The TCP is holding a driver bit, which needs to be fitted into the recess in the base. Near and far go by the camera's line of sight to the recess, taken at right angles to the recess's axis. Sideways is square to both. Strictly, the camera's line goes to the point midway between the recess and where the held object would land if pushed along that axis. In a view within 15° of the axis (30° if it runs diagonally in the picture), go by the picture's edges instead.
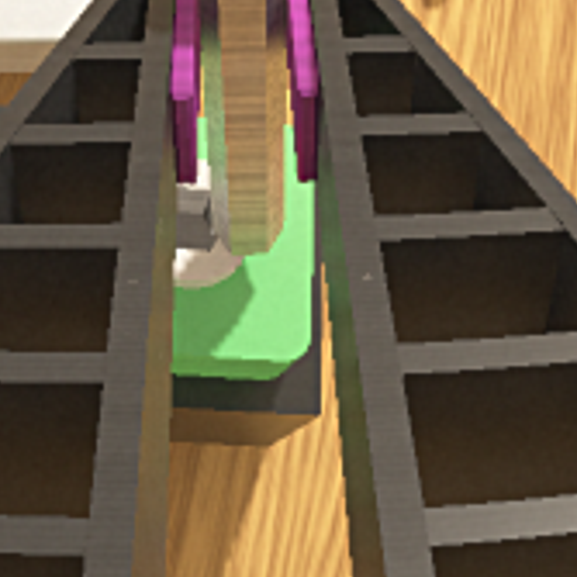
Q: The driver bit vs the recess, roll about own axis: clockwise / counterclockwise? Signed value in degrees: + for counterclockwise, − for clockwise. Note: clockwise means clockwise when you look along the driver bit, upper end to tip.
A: +2
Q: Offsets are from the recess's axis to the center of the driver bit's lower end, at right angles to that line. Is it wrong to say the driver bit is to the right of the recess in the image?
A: No
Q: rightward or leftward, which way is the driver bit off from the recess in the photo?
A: rightward
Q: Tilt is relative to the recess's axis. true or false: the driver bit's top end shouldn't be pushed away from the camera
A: true
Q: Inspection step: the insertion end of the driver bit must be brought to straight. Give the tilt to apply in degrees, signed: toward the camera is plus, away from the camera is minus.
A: -10°
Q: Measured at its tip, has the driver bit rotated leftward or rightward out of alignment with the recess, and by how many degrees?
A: Rightward, 15°
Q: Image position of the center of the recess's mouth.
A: [192, 218]
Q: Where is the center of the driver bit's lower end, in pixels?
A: [248, 230]
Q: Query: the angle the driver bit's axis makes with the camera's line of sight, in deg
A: 32°
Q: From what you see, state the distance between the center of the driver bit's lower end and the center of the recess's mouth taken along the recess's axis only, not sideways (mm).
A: 2 mm
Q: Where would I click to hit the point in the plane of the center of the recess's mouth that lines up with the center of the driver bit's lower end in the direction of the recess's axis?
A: [245, 235]
